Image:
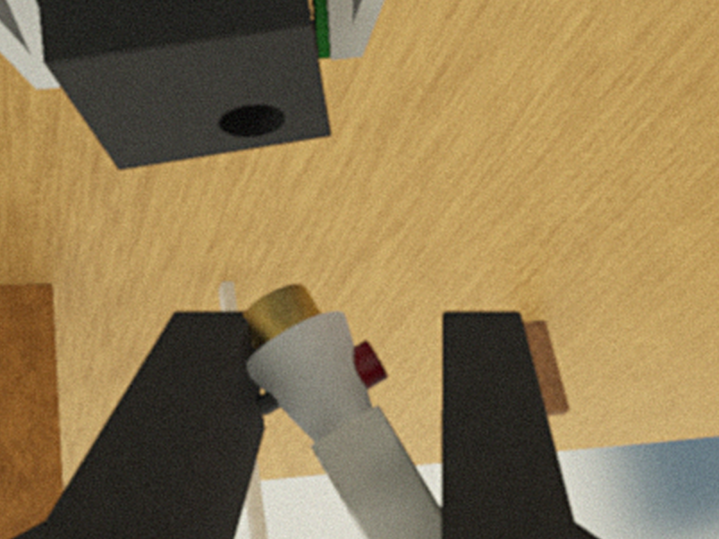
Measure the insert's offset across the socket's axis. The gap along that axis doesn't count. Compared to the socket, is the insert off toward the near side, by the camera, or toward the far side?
Toward the near side, 9 mm.
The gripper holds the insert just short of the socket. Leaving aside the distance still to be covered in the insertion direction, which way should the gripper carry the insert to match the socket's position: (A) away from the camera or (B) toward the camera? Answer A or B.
A
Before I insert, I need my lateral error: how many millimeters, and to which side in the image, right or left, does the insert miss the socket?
1 mm, left
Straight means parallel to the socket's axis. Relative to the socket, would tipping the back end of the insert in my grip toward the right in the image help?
No
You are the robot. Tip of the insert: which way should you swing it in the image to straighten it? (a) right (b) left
a
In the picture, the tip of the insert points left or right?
left
